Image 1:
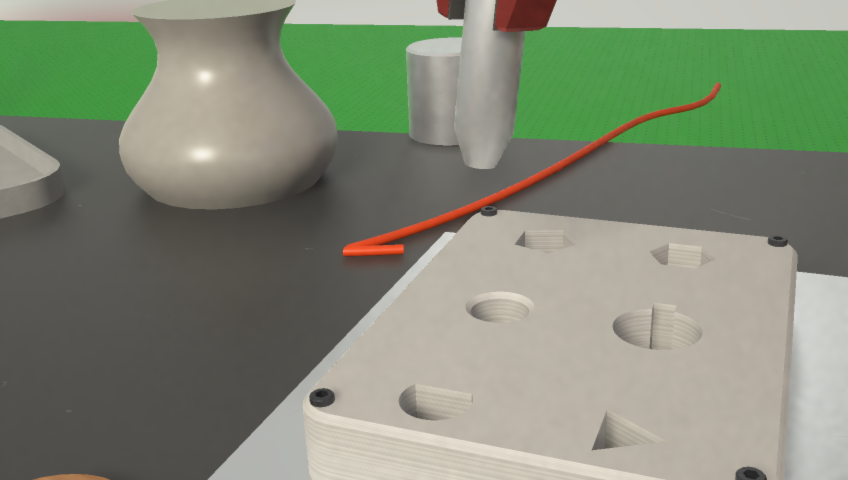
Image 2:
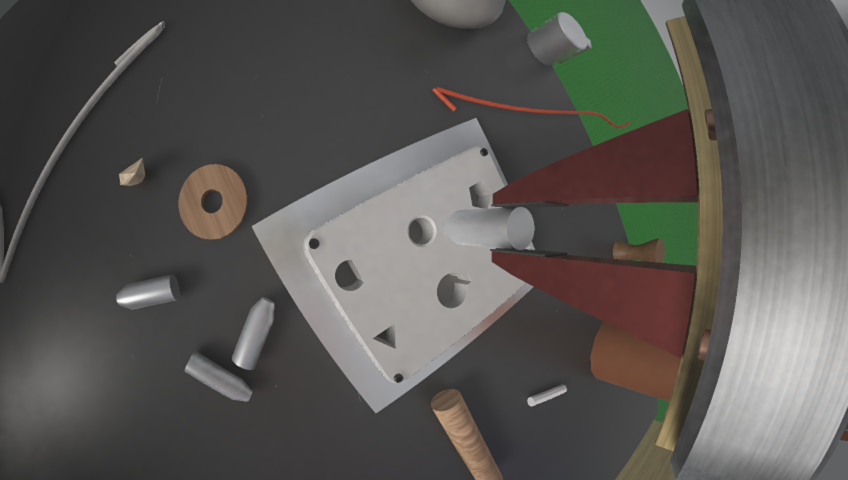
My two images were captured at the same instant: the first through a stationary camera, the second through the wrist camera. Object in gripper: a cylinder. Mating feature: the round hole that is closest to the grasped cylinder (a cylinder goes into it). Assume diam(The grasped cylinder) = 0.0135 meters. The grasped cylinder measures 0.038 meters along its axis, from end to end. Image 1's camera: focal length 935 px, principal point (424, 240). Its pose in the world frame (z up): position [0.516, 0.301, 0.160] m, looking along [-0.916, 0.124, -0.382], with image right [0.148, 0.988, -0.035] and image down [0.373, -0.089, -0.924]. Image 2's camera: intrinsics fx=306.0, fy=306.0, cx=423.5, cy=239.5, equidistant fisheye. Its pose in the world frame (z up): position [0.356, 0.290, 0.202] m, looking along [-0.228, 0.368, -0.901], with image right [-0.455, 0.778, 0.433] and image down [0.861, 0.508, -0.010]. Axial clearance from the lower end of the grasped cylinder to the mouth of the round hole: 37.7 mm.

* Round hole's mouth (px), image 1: (499, 306)
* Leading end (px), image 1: (480, 164)
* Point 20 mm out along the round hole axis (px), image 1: (499, 230)
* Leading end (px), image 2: (449, 227)
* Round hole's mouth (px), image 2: (422, 231)
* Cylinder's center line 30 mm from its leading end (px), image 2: (502, 228)
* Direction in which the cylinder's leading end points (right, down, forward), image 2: [-0.52, -0.04, 0.85]
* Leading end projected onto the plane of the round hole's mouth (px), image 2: (412, 230)
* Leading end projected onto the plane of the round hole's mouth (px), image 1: (482, 313)
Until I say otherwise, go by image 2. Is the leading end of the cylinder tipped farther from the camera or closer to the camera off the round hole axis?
Closer
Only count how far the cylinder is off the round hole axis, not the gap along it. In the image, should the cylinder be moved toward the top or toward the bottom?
Bottom
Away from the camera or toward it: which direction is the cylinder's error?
Toward the camera.
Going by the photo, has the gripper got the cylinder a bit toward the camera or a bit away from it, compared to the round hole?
A bit toward the camera, 5.6 mm.
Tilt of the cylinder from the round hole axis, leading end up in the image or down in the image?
Up
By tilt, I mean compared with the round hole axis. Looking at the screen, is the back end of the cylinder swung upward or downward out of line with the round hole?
downward
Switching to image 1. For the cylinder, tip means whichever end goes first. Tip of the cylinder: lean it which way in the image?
Right
